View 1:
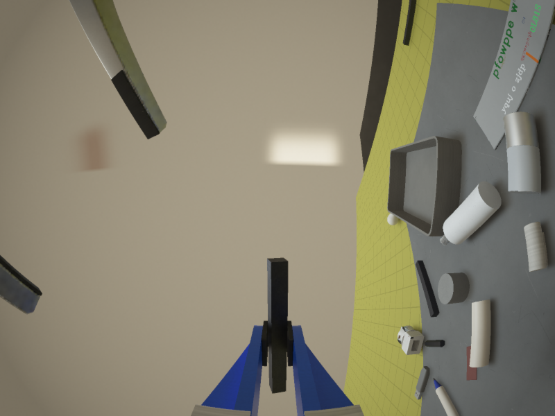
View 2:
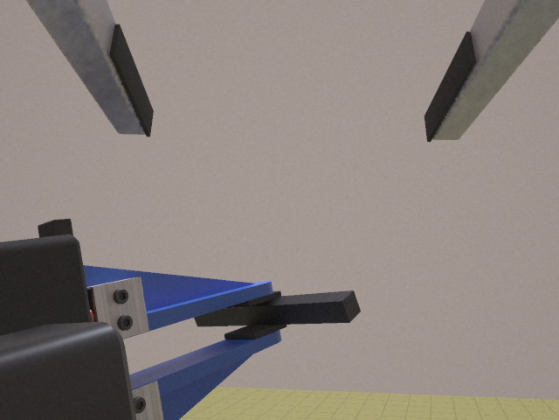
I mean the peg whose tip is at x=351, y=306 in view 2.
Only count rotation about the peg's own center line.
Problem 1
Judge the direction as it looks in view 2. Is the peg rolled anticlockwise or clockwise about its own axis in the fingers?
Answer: anticlockwise
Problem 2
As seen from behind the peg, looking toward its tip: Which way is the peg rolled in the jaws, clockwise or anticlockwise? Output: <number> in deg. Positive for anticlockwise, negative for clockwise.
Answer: -14.7
